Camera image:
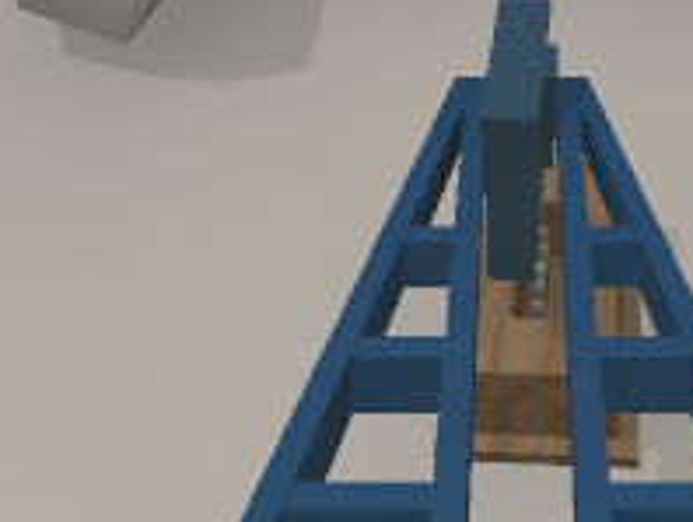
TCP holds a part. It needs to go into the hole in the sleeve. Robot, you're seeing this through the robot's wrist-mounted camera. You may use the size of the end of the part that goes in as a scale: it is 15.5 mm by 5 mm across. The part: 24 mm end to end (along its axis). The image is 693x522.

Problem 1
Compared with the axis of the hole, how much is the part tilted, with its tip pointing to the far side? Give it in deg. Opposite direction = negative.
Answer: +0.4
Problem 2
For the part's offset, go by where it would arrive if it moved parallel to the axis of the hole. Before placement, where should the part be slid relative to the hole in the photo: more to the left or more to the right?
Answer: It should be slid more to the right.
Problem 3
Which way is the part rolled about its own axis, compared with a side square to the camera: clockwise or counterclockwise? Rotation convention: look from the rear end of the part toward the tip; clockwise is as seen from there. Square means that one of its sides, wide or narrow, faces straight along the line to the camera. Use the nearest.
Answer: clockwise
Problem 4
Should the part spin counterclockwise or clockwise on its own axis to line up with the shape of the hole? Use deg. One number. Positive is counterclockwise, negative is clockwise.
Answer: +0.4
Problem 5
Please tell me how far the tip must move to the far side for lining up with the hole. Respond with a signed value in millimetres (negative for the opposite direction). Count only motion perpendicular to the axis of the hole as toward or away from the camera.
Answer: +2.3
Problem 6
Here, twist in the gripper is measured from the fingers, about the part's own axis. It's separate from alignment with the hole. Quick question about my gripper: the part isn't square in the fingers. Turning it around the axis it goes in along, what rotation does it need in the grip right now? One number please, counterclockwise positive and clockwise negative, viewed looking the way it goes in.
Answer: 5.5°
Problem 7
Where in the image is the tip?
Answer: (517, 221)
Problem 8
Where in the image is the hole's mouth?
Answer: (539, 257)
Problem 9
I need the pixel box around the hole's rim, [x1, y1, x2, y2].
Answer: [510, 200, 567, 319]
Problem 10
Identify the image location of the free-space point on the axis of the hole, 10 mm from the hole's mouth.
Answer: (534, 196)
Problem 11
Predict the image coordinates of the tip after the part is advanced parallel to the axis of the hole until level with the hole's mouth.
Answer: (523, 276)
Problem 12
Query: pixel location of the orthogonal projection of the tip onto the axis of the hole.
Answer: (534, 202)
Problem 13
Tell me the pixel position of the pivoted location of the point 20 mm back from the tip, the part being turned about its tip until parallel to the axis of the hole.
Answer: (503, 87)
